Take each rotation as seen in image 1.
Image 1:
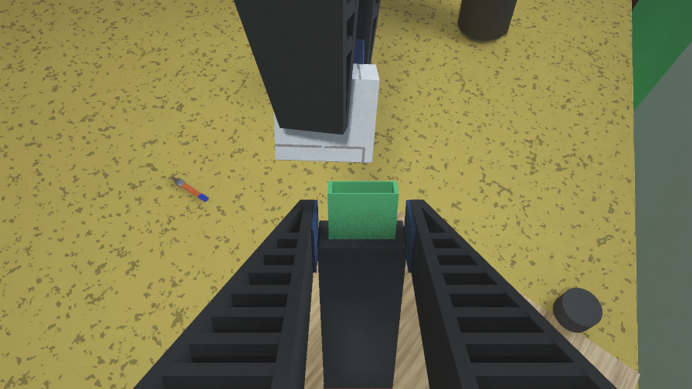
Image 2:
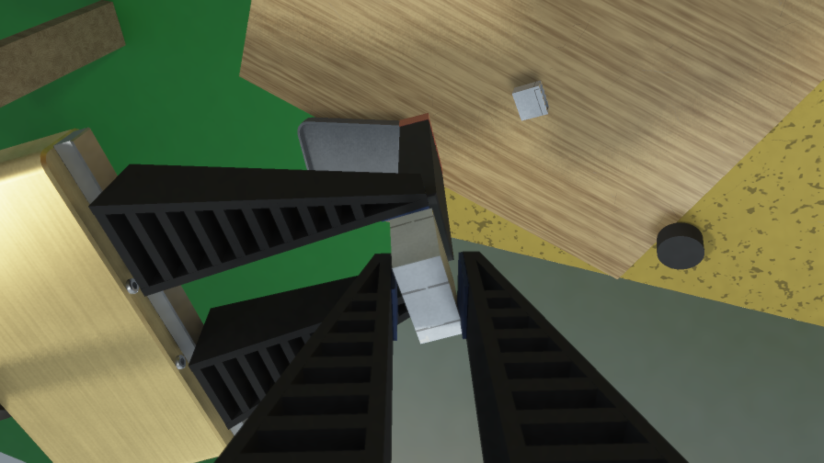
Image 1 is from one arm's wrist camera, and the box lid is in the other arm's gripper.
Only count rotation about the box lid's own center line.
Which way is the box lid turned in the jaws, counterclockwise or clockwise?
Counterclockwise
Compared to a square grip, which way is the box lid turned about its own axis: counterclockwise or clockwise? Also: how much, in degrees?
Counterclockwise, 15.0°
